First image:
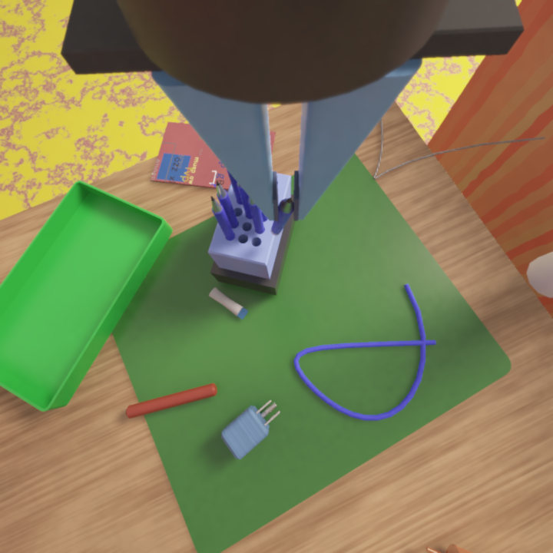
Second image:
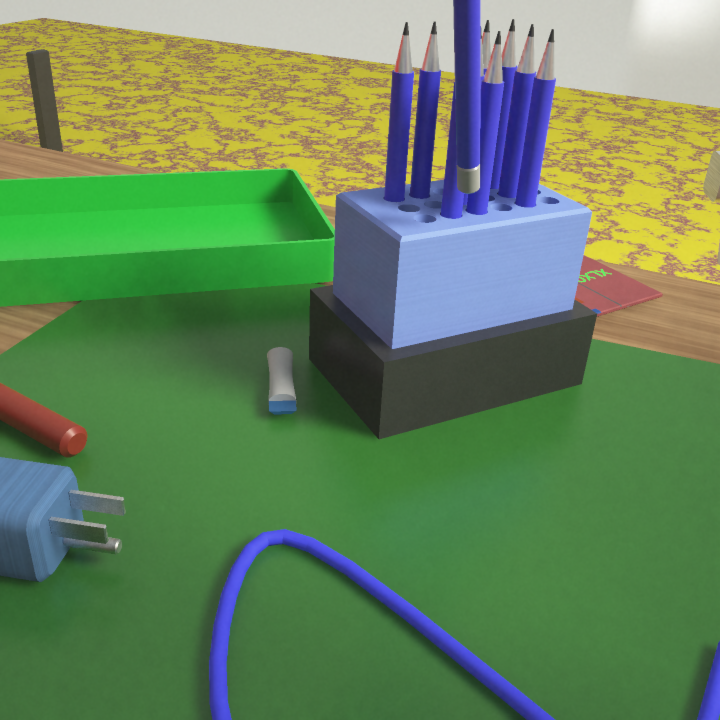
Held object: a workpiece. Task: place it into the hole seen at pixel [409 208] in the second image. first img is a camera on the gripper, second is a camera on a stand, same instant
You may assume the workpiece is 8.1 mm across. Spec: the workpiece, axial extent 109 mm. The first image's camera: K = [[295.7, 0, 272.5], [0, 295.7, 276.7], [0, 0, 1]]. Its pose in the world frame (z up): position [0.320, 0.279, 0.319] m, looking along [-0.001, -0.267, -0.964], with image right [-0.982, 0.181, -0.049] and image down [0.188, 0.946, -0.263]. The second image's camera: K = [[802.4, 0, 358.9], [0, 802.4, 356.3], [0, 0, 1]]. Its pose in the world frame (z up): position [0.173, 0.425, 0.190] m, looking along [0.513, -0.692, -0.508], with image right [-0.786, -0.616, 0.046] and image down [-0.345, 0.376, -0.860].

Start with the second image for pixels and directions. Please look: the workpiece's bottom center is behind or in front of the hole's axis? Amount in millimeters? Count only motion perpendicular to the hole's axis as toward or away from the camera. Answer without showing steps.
19.5 mm in front
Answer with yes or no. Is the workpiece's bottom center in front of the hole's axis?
Yes
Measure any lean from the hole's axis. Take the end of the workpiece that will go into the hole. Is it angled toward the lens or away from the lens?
Away from the lens
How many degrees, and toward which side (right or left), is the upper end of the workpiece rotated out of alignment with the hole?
7° to the left
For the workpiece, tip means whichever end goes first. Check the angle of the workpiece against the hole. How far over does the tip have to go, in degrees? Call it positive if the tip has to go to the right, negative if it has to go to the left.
-7°
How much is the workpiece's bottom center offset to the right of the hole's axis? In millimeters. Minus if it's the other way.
21.3
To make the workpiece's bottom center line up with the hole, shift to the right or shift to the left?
Left
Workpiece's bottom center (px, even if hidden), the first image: (275, 230)
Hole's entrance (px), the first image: (243, 238)
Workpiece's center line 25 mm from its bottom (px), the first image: (277, 226)
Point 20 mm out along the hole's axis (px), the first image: (239, 229)
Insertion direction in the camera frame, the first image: [0.05, 0.26, 0.96]
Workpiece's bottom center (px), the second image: (468, 188)
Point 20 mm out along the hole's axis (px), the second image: (413, 157)
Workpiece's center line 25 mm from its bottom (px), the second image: (468, 126)
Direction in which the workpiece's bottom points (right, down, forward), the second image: [0.11, 0.69, 0.71]
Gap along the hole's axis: 16.1 mm
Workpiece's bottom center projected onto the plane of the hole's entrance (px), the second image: (463, 231)
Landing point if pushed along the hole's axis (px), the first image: (276, 238)
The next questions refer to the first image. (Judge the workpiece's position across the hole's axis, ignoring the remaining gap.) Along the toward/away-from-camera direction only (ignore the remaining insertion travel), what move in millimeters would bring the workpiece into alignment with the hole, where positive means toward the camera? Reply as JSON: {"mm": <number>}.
{"mm": -6.8}
